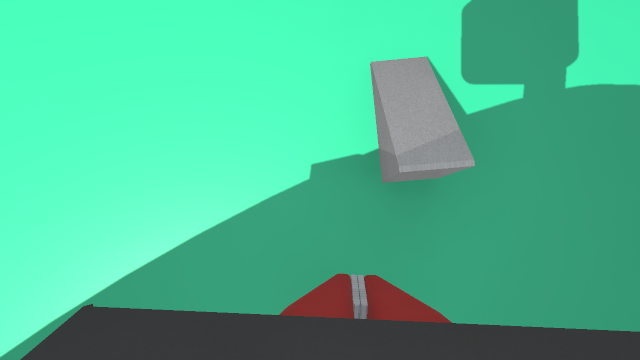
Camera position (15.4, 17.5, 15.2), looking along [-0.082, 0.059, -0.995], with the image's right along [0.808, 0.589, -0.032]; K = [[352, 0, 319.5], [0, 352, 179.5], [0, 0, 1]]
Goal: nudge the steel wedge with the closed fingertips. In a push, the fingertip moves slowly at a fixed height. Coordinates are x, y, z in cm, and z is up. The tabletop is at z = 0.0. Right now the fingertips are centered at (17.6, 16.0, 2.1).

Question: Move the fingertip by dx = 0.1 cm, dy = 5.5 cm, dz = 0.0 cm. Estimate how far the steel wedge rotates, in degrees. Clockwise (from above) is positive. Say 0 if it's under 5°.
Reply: -11

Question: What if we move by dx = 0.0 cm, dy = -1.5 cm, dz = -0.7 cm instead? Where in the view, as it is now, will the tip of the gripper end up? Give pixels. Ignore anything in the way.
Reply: (331, 314)

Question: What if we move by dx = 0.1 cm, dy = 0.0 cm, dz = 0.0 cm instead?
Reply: (359, 286)
